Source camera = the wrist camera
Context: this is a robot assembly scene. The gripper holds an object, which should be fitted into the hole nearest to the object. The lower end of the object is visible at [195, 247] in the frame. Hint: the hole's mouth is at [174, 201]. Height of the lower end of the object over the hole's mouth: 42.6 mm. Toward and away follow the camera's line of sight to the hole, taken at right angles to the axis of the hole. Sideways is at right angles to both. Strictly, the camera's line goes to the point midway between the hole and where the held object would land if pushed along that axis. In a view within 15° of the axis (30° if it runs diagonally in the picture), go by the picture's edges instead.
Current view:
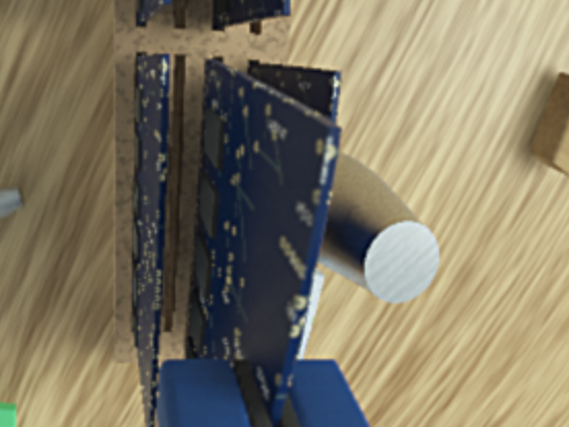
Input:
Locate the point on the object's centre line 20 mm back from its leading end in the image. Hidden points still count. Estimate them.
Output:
[209, 287]
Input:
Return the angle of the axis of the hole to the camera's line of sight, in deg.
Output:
17°
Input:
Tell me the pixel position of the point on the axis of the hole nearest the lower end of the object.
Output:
[196, 247]
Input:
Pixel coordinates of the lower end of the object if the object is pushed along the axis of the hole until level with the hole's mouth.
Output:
[174, 201]
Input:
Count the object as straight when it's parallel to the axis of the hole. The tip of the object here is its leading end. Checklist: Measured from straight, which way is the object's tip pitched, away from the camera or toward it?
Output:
The tip is pitched 5° toward the camera.
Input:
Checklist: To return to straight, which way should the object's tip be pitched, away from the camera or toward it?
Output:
The tip should be pitched 5° away from the camera.
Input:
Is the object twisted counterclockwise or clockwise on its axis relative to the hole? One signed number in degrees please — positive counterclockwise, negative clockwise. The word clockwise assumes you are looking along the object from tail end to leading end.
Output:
0
